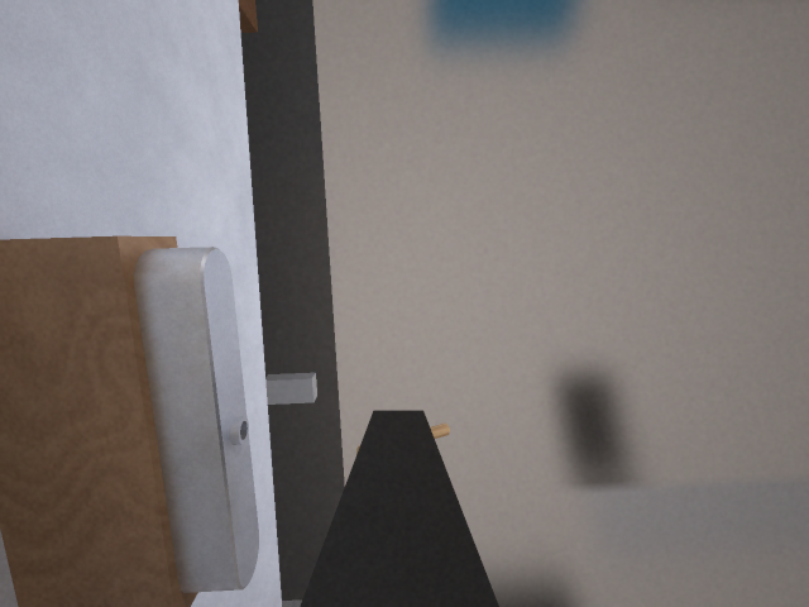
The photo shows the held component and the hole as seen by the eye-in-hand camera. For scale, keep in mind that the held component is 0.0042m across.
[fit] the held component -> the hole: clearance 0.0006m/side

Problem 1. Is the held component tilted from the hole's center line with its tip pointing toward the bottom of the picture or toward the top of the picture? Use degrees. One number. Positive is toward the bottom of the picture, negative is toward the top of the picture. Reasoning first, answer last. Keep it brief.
Tip at [358, 453]
30 mm back along its center line: [436, 431]
If it were straight, that would be at [453, 449]
The difference has a component of 17.4 px toward the top of the picture
At about 3.18 px/mm, that's 17.4 / 3.18 = 5.5 mm
Its back end leans asin(5.5 / 30) = 11° that way, so its tip points toward the bottom of the picture
=> 11

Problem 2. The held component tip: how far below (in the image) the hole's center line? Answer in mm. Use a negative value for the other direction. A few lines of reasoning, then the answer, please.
Tip at [358, 453], hole at [243, 430]
Gap along the axis ≈ 33.6 mm
Pushed straight in, it lands at [249, 458]
Its miss has a component of 28.8 px toward the bottom of the picture
Scale that way ≈ 3.49 px/mm
Offset = 28.8 / 3.49 = 8.3 mm
=> 8.3

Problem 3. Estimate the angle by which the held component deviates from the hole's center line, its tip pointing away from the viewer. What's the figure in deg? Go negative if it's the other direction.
-27

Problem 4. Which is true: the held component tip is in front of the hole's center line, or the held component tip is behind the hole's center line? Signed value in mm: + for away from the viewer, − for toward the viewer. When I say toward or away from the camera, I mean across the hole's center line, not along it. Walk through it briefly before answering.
Tip at [358, 453], hole at [243, 430]
Gap along the axis ≈ 33.6 mm
Pushed straight in, it lands at [249, 458]
Its miss has a component of 8.3 px away from the viewer
Scale that way ≈ 1.21 px/mm
Offset = 8.3 / 1.21 = 6.9 mm
=> 6.9
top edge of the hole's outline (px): [244, 420]
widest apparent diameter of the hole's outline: 19 px
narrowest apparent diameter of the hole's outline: 7 px
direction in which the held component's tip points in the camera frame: [-0.86, 0.06, -0.50]
